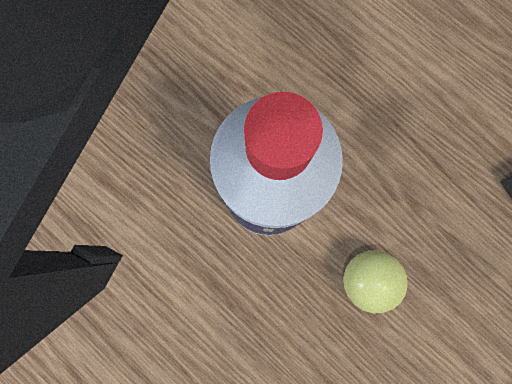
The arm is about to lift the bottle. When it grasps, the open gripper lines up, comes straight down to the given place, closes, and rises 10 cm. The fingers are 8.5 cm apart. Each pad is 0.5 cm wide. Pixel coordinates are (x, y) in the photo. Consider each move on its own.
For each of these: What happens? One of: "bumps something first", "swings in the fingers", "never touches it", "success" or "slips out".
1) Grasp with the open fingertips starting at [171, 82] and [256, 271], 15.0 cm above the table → never touches it
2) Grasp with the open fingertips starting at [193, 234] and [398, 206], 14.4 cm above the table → never touches it
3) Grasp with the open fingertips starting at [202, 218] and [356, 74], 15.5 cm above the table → success
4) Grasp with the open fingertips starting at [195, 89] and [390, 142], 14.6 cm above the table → slips out
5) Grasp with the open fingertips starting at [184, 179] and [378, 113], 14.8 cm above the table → success
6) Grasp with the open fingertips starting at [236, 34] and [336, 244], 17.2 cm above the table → success
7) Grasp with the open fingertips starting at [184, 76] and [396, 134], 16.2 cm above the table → slips out
